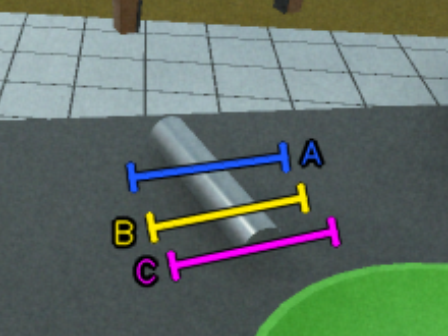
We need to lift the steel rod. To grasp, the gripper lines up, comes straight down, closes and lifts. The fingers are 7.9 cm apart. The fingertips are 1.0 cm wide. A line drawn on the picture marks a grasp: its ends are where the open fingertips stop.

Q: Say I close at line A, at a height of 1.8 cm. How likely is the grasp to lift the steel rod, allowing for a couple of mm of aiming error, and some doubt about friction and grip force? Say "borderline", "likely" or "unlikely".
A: unlikely
